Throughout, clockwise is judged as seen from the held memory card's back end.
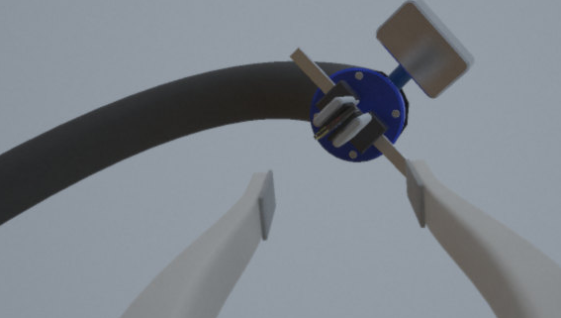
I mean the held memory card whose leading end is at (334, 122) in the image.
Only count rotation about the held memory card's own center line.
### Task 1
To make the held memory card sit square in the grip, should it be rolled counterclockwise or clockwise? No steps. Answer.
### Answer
Clockwise
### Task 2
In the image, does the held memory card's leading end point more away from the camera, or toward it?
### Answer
Toward
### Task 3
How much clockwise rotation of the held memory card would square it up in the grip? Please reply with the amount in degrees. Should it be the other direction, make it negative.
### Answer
6
